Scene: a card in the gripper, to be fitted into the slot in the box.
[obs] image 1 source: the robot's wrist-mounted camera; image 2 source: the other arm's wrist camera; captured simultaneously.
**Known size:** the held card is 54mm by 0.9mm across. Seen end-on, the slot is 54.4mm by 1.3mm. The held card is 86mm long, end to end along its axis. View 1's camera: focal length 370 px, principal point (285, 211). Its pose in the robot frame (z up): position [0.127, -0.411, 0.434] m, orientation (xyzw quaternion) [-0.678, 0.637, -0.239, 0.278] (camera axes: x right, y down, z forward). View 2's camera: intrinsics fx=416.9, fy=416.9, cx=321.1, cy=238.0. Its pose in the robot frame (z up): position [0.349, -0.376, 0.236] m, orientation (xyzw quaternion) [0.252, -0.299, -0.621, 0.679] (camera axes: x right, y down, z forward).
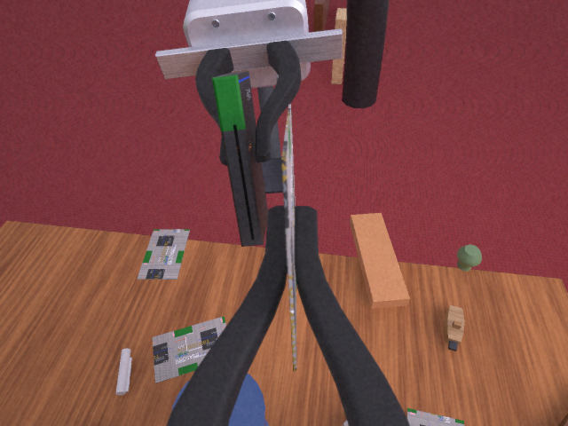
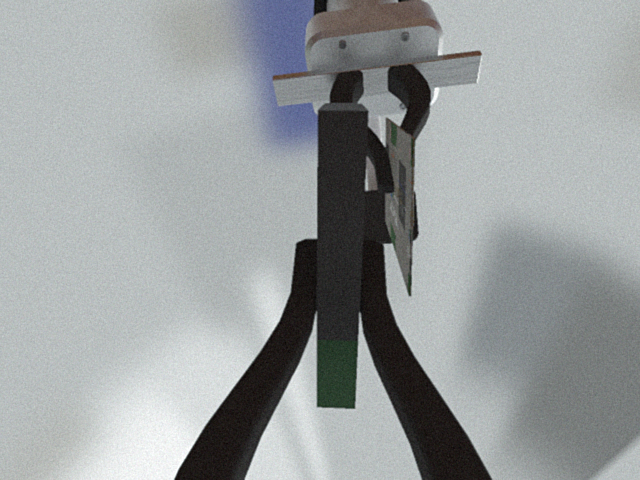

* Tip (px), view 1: (292, 168)
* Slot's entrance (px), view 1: (244, 186)
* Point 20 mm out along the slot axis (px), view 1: (238, 202)
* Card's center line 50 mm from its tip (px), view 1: (291, 214)
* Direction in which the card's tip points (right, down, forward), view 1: [0.02, -0.39, 0.92]
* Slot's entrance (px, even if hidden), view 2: (343, 204)
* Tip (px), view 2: (412, 223)
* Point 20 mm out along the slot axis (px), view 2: (343, 189)
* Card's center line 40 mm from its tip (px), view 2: (397, 193)
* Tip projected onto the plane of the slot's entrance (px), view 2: (412, 224)
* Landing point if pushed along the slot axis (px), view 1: (292, 167)

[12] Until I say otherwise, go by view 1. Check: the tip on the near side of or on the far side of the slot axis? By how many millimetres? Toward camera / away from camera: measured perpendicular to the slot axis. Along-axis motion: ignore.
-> Near side, 13.2 mm

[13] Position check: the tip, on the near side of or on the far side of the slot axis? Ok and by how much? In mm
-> Near side, 13.2 mm

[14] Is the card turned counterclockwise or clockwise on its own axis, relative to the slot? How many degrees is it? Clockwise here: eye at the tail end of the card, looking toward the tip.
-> Clockwise, 3.4°

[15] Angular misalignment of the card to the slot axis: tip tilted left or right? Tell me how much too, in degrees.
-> 0.0°

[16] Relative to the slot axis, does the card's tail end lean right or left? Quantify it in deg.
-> 0.0°

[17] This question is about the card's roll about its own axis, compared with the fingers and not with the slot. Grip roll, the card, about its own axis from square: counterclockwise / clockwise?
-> Counterclockwise

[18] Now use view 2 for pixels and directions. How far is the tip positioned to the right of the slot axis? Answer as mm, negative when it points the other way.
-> 19.4

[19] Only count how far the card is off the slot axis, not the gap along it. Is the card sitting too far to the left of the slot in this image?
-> No
